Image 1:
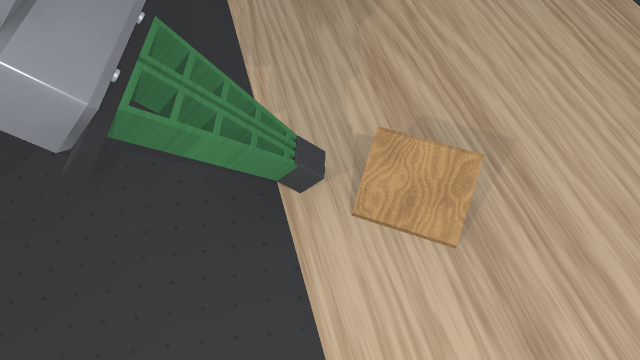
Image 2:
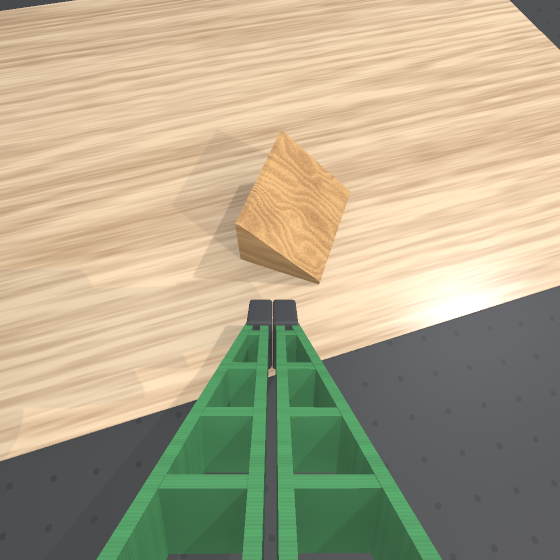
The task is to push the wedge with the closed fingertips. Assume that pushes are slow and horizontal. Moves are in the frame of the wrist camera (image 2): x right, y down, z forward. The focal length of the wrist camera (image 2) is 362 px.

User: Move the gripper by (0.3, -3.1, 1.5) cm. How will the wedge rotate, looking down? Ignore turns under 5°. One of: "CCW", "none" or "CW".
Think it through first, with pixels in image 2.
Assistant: The push goes from (272, 321) to (280, 246).
In image 2, it goes mostly up.
The center of mass is at (288, 210).
The push's line passes through the center of mass.
Pushing up, through the center of mass, slides it with almost no turn.
Answer: none
